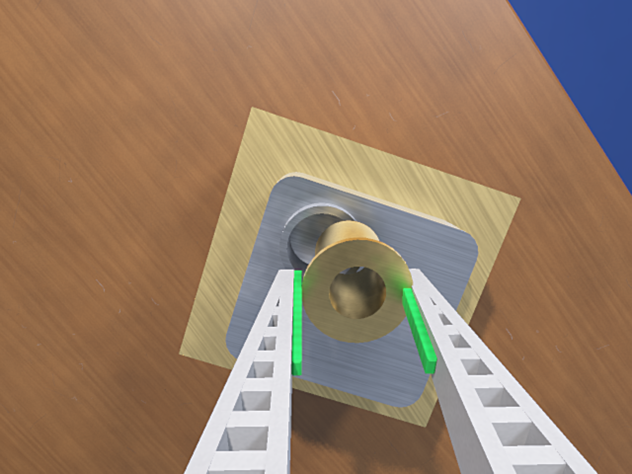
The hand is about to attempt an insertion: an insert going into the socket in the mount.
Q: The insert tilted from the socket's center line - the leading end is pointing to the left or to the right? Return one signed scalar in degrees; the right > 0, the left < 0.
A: 0

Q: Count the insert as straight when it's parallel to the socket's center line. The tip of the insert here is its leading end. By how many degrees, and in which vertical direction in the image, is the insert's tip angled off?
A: 6° up

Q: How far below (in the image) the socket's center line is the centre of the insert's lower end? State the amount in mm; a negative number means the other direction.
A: 0.3

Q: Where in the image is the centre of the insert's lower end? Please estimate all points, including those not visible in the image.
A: (348, 252)

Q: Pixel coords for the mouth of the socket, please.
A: (322, 248)

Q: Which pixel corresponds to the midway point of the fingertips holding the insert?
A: (348, 276)

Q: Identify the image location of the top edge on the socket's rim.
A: (322, 213)

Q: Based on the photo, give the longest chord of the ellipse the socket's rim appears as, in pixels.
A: 70

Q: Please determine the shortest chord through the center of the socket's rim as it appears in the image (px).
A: 68

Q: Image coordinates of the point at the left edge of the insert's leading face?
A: (314, 252)

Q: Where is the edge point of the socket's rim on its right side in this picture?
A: (357, 248)

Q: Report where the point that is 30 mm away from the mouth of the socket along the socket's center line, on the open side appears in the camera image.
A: (324, 271)

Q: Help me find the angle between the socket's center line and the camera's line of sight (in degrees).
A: 13

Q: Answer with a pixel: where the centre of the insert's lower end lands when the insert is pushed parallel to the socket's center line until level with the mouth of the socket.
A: (346, 248)

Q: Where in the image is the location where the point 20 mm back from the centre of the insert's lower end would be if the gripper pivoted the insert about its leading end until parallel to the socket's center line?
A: (353, 268)
